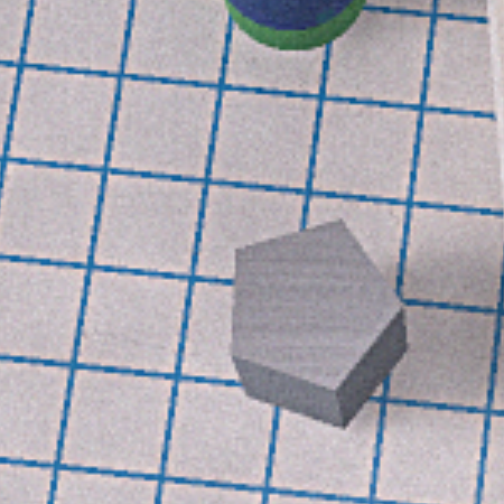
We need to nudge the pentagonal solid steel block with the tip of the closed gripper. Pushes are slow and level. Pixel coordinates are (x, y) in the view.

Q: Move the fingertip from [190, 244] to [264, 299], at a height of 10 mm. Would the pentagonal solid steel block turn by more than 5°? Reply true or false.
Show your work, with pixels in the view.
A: In the view, it goes mostly right.
The center of mass is at [314, 326]. Projected to the push's height, it's at [317, 338].
The push's line passes through the center of mass.
Pushing right, through the center of mass, slides it with almost no turn.
Answer: false
